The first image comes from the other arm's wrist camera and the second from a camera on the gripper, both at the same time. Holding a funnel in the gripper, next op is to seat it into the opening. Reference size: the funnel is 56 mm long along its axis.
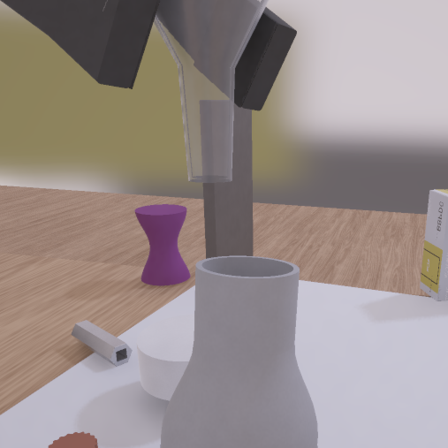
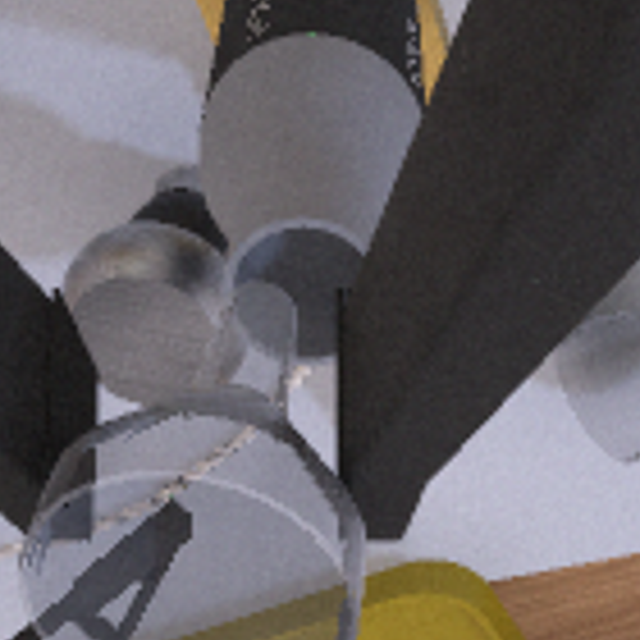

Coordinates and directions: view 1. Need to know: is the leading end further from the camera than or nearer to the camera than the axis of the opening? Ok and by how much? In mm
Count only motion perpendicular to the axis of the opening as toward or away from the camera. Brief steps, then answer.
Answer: View 1: leading end at [210, 180], opening at [248, 266]
View 2: leading end at [261, 314], opening at [305, 296]
Let g be the gap along the axis, d the offset away from view 1's camera, and s the offset to the right in view 1
s ≈ -9.5 mm
In view 1 it looks 19.5 mm out along the axis: 0.98 g + 0.21 d + 0.01 s = 19.5
In view 2 it looks 2.8 mm out along the axis: 0.51 g - 0.68 d + 0.53 s = 2.8
Solving: g = 19.4 mm, d = 3.0 mm
=> further, 3.0 mm
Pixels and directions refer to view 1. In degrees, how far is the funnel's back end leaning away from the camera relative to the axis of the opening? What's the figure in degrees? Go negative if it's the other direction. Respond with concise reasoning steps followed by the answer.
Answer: If it were straight, the funnel would be seen about 87° from end-on
It's seen about 84° from end-on
Its back end leans 87 - 84 = 3° nearer to the camera, so its leading end points further from the camera
=> -3
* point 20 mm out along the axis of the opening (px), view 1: [251, 180]
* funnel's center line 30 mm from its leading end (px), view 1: [205, 40]
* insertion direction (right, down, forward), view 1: [-0.07, 0.98, 0.20]
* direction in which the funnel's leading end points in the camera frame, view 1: [-0.02, 0.97, 0.26]
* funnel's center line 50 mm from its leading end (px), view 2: [198, 569]
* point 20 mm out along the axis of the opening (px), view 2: [300, 373]
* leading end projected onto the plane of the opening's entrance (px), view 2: [268, 241]
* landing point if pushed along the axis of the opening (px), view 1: [208, 262]
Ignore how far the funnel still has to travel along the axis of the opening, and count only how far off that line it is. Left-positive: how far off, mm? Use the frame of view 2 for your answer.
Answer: 5.9 mm
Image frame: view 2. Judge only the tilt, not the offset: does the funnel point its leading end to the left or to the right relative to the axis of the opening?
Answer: right
